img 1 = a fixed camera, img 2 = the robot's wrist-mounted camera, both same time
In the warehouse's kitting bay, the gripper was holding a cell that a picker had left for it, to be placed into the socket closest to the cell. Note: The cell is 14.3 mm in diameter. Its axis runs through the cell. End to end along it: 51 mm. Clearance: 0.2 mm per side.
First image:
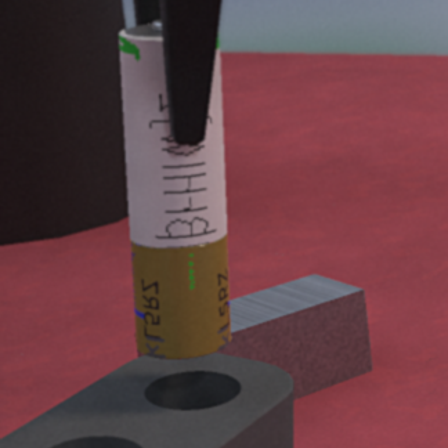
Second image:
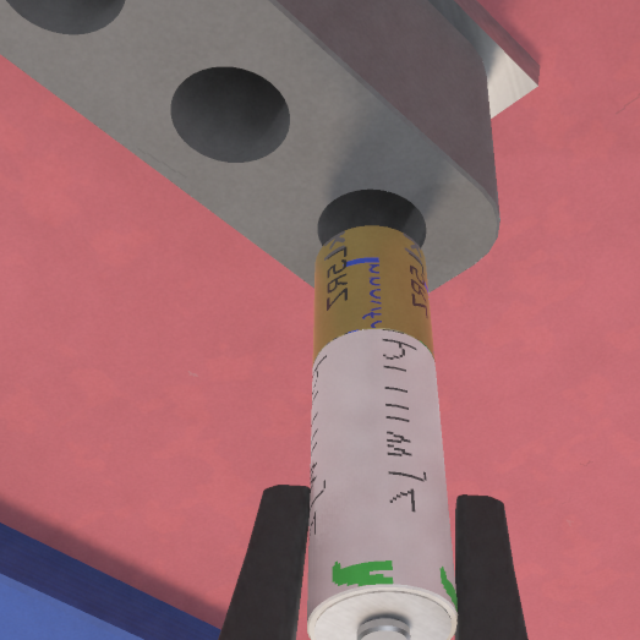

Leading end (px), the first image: (184, 344)
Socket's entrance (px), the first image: (193, 390)
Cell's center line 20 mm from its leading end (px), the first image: (178, 222)
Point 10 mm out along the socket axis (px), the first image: (192, 331)
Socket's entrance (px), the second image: (371, 231)
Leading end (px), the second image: (370, 265)
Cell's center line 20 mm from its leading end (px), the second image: (374, 384)
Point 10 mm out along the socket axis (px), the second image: (369, 283)
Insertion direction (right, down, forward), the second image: [0.00, -0.65, 0.76]
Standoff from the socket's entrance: 8.1 mm
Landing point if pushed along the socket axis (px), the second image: (372, 223)
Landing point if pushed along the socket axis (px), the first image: (184, 391)
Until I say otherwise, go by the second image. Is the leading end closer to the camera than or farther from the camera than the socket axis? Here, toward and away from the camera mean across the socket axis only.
Closer
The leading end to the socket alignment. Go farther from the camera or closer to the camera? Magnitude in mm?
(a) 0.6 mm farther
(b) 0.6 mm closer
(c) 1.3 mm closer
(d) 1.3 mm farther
d
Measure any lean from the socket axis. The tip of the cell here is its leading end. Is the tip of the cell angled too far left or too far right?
Too far left
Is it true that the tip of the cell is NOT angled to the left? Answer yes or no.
no
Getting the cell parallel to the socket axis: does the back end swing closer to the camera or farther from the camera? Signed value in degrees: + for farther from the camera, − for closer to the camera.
1
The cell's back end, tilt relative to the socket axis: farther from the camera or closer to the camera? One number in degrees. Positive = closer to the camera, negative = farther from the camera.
1
